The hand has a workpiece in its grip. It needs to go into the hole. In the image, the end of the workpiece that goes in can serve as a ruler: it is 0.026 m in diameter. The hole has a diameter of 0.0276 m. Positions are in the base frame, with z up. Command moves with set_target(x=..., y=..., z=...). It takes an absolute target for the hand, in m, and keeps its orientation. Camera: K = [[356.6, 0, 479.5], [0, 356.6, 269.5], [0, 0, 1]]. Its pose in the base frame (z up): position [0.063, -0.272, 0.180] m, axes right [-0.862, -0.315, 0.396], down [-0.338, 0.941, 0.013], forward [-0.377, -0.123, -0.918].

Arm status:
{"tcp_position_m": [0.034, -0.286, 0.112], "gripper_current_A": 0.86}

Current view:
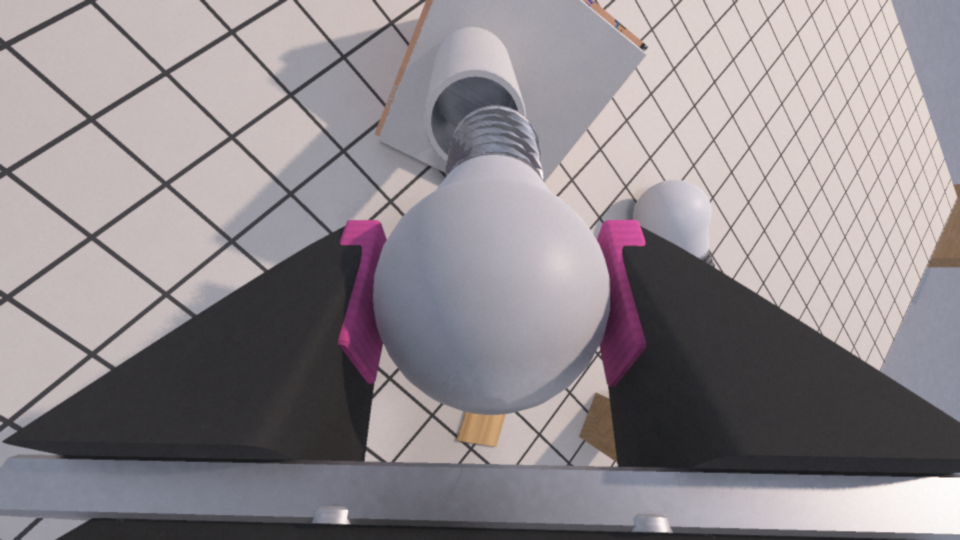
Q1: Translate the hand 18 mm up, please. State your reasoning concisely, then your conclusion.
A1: Now at [0.034, -0.286, 0.112]
Move by [0.000, 0.000, 0.018]
x: 0.034 + 0.000 = 0.034
y: -0.286 + 0.000 = -0.286
z: 0.112 + 0.018 = 0.130
So: set_target(x=0.034, y=-0.286, z=0.130)

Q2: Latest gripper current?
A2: 0.86 A

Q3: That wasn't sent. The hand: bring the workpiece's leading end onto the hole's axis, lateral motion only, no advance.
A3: set_target(x=0.039, y=-0.285, z=0.111)
